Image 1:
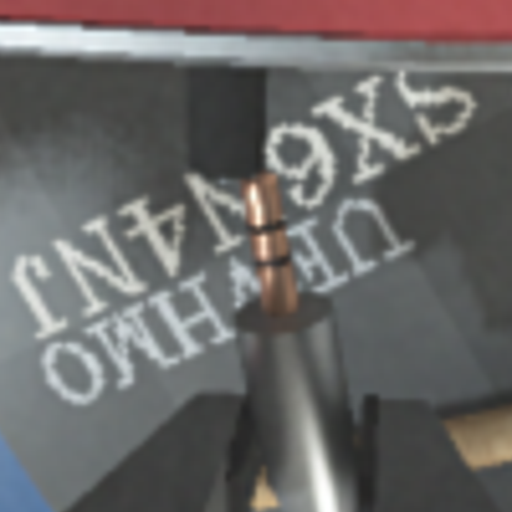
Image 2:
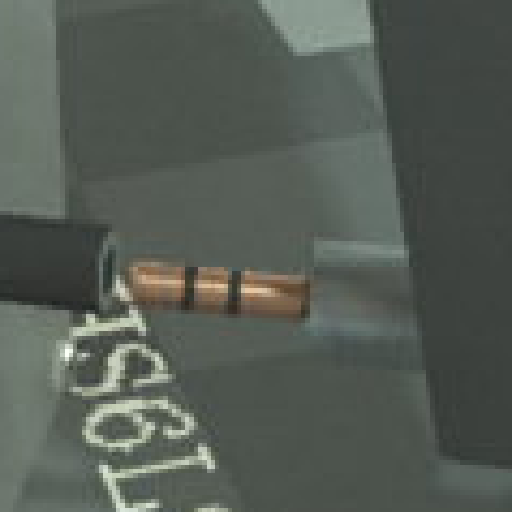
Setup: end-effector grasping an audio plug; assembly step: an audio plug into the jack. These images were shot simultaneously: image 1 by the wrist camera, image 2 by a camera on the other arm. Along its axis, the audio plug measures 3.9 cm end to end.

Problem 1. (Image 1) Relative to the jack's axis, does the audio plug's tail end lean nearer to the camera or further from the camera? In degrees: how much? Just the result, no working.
further, 4°
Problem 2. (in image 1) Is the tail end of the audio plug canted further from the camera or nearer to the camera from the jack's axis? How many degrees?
further, 4°
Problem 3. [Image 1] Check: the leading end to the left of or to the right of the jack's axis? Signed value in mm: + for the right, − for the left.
3
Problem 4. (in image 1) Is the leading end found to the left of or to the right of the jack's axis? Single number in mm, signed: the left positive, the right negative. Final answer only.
-3
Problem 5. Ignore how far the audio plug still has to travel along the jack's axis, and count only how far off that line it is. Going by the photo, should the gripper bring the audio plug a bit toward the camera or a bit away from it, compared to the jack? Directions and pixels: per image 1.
A bit toward the camera, 2 mm.
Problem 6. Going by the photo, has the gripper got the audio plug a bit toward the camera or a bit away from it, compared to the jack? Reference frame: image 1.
A bit away from the camera, 2 mm.
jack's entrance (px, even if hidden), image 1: (227, 170)
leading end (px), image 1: (257, 174)
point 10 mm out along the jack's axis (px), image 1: (227, 276)
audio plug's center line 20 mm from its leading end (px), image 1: (293, 367)
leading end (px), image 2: (129, 283)
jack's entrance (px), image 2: (108, 270)
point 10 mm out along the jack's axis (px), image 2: (235, 286)
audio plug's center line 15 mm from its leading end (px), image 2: (321, 301)
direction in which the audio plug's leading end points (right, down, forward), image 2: [-0.99, -0.09, 0.09]
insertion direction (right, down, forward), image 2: [-0.96, -0.11, 0.27]
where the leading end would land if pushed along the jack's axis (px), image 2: (117, 281)
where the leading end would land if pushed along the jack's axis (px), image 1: (257, 164)
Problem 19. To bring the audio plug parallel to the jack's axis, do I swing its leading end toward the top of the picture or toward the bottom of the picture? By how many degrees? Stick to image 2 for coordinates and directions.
up, 1°
